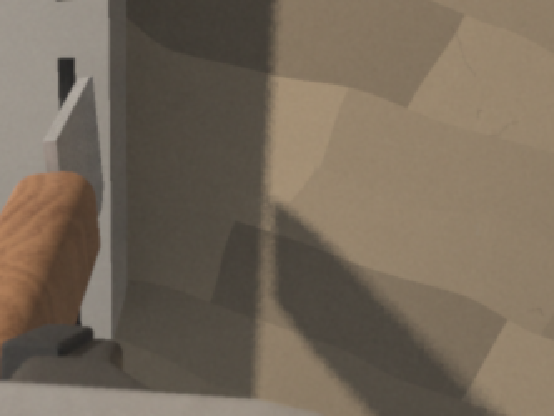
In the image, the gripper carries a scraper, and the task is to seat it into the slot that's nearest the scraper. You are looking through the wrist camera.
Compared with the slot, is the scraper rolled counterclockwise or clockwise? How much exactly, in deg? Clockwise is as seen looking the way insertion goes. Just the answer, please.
Counterclockwise, 5°
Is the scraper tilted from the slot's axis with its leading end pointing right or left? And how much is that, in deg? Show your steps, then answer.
Leading end at (95, 132)
50 mm back along its center line: (54, 225)
If it were straight, that would be at (54, 225)
The difference has a component of 0.0 px right
At about 6.12 px/mm, that's 0.0 / 6.12 = 0.0 mm
Its rear end leans asin(0.0 / 50) = 0° that way
Final answer: 0°
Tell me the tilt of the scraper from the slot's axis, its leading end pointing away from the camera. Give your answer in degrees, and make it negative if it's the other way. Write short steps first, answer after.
If it were straight, the scraper would be seen about 19° from end-on
It's seen about 19° from end-on
Its rear end leans 19 - 19 = 0°
Final answer: 0
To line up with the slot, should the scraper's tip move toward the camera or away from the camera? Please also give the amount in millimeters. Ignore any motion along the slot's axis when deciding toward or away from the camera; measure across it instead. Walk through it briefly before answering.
Leading end at (95, 132), slot at (67, 124)
Gap along the axis ≈ 4.3 mm
Pushed straight in, it lands at (98, 125)
Its miss has a component of 11.4 px toward the camera
Scale that way ≈ 4.7 px/mm
Offset = 11.4 / 4.7 = 2.4 mm
Final answer: Away, 2.4 mm
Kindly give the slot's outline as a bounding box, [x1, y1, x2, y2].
[57, 57, 77, 188]
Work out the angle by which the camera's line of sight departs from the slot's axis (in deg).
19°
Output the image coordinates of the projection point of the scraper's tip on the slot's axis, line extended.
(64, 130)
